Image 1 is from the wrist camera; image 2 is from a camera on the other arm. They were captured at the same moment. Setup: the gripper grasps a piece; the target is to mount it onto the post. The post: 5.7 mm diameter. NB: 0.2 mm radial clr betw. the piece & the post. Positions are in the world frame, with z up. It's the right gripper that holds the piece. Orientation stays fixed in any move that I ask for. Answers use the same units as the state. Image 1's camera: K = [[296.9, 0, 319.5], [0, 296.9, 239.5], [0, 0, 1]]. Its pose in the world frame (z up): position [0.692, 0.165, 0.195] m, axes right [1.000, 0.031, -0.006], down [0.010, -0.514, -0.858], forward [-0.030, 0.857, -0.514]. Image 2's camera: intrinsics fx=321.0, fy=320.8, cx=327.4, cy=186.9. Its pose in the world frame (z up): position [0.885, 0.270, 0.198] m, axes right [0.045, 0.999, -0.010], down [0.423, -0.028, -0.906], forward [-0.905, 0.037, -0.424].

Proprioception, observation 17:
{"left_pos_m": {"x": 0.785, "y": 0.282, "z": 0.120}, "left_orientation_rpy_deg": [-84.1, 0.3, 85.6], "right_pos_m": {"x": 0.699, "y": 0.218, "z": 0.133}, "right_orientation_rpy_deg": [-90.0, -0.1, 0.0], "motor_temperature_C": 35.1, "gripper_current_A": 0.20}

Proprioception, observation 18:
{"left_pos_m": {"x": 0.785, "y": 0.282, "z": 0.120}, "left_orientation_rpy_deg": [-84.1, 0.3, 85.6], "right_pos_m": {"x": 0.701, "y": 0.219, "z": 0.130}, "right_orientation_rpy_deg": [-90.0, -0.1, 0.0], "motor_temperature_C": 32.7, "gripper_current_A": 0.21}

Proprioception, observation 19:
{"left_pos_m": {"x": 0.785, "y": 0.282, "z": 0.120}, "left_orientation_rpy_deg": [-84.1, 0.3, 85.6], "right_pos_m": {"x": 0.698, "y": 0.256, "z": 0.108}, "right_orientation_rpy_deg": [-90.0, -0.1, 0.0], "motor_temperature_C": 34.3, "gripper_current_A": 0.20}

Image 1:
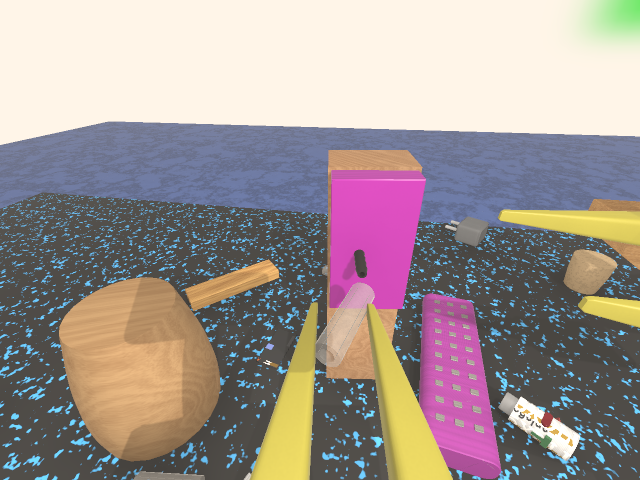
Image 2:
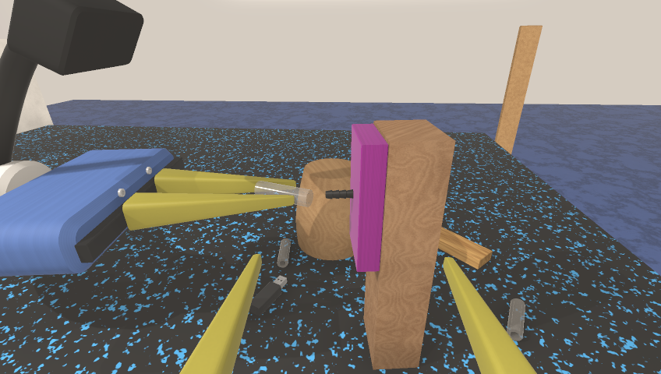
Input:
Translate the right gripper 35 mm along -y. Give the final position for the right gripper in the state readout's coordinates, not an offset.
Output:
{"x": 0.698, "y": 0.221, "z": 0.108}
